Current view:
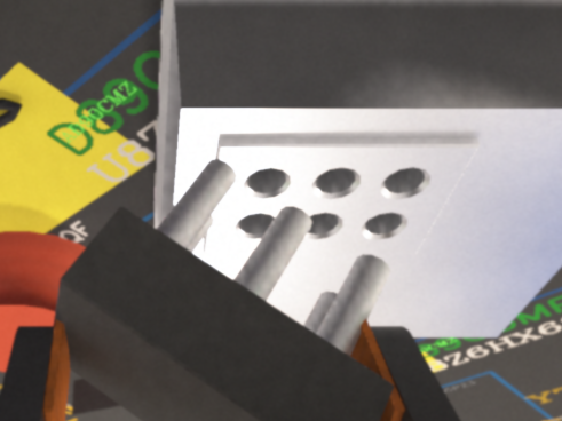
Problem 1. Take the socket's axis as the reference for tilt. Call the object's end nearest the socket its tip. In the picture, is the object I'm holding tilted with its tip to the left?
No
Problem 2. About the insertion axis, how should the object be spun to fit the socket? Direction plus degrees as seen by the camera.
CCW 11°
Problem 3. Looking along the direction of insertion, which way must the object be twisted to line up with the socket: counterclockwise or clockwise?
counterclockwise
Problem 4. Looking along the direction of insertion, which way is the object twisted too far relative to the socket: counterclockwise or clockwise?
clockwise
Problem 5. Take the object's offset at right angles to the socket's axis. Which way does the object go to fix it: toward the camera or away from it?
Away from the camera, 18.5 mm.
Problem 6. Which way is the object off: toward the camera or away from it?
Toward the camera, 18.5 mm.
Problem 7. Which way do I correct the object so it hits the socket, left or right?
right
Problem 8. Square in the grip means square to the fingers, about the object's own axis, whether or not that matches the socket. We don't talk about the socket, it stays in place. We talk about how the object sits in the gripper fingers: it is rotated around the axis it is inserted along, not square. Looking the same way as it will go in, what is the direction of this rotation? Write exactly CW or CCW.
CW
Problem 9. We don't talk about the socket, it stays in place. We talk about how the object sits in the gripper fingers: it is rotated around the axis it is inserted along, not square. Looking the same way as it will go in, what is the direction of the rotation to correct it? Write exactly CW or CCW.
CCW
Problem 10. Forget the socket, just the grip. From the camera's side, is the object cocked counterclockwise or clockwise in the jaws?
clockwise
